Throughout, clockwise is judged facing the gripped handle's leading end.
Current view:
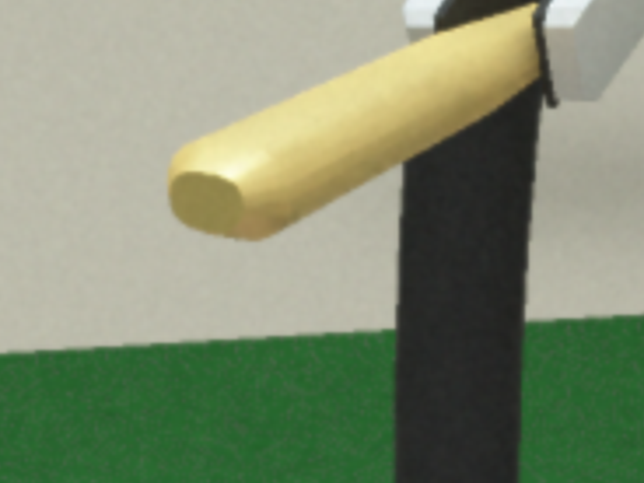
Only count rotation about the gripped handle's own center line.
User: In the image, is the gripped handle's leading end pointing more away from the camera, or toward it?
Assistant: Toward
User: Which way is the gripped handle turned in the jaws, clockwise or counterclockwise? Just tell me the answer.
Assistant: Clockwise
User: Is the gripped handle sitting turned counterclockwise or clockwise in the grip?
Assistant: Clockwise
